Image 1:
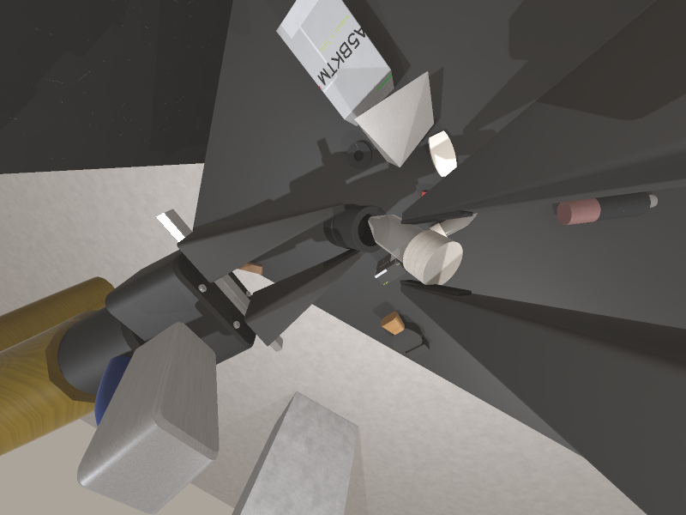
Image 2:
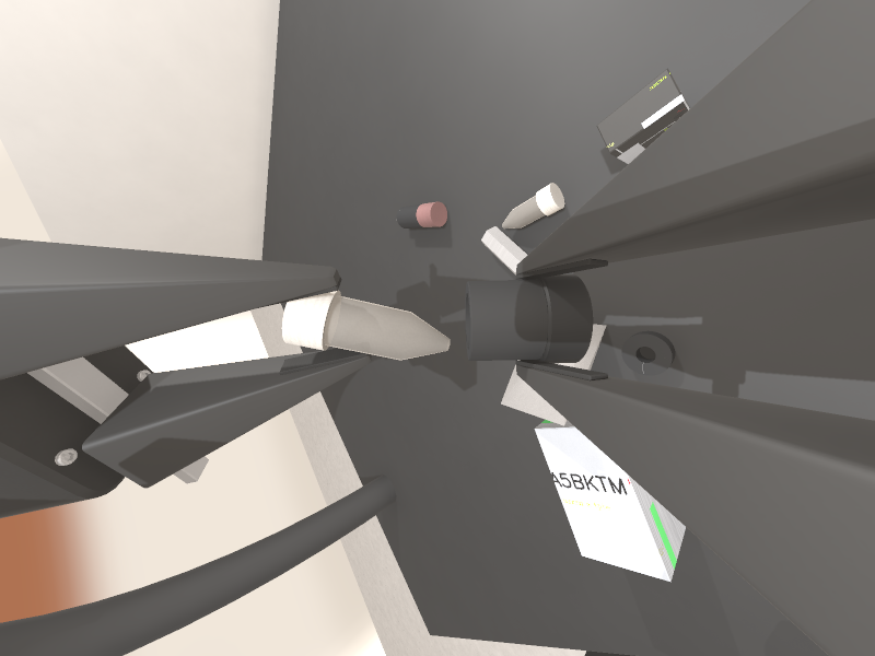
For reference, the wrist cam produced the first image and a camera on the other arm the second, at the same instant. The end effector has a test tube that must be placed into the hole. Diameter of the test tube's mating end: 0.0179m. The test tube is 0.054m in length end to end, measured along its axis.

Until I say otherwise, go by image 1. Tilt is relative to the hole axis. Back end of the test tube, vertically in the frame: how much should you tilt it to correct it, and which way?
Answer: 16.8°, up

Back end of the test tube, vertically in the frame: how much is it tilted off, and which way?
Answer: 16.8°, down

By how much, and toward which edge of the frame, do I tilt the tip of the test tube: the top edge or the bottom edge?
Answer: 16.8° toward the bottom edge

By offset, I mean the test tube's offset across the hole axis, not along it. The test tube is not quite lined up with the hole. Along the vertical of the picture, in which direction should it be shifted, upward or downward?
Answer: Downward

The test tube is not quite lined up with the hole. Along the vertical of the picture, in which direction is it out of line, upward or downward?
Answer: Upward

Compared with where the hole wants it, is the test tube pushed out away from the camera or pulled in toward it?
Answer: Pulled in

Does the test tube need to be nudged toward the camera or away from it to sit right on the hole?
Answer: Away from it
